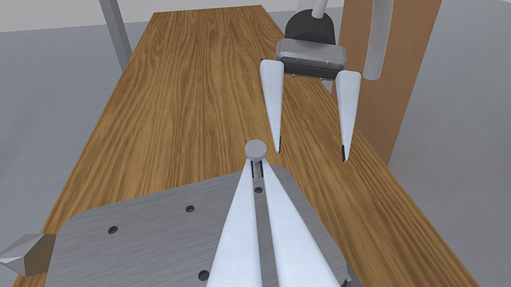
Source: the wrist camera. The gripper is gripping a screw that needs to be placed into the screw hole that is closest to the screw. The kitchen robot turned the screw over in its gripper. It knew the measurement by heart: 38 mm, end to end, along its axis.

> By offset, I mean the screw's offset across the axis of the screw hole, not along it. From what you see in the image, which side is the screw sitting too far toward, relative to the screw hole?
The left
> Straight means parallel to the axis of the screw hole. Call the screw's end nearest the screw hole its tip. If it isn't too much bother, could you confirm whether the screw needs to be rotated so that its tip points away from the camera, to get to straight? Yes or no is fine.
No
